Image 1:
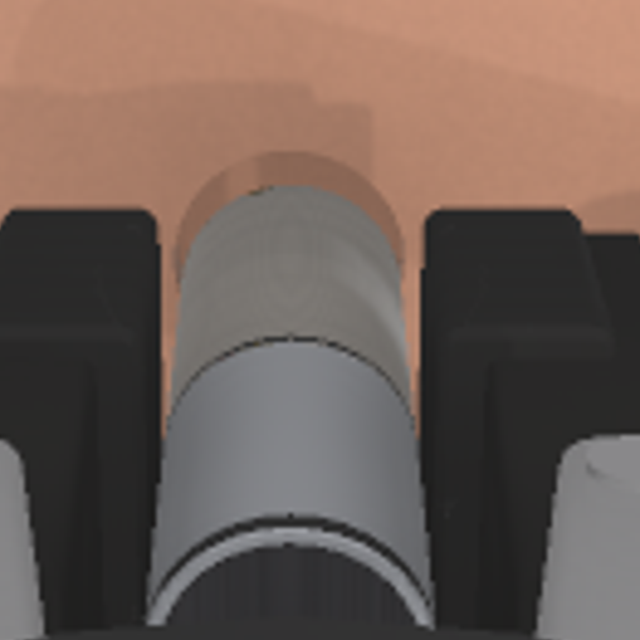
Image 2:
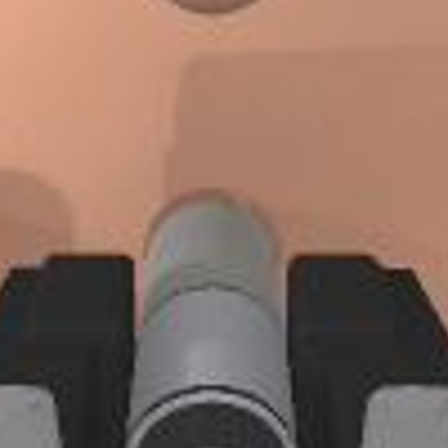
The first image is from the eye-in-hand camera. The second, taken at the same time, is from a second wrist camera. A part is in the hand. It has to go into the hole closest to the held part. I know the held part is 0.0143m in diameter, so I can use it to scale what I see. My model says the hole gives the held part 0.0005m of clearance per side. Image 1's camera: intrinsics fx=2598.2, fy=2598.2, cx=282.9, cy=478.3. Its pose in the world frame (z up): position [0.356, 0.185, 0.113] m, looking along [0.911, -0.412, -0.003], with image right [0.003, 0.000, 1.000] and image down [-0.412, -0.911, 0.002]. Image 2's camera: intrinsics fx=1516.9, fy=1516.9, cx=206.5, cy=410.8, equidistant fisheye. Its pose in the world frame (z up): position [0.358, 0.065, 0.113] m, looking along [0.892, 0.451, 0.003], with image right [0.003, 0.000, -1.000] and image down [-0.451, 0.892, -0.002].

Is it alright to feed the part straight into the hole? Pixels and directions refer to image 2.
Yes. It's lined up and straight, so push it straight in.
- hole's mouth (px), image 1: [288, 261]
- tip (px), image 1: [291, 286]
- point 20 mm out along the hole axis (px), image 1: [288, 379]
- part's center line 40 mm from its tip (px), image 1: [290, 568]
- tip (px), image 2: [211, 261]
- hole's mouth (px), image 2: [212, 252]
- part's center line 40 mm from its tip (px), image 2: [211, 420]
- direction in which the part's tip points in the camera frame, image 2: [0.00, -0.43, 0.90]
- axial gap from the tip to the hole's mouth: 3.9 mm
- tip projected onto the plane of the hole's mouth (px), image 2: [211, 249]
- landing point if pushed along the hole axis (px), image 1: [291, 265]
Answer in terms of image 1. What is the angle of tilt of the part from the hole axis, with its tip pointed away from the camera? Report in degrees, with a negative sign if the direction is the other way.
0.1
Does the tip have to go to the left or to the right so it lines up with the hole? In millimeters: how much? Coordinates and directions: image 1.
left, 0.1 mm
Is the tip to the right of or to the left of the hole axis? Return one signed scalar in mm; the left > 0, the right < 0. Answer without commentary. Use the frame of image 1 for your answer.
-0.1
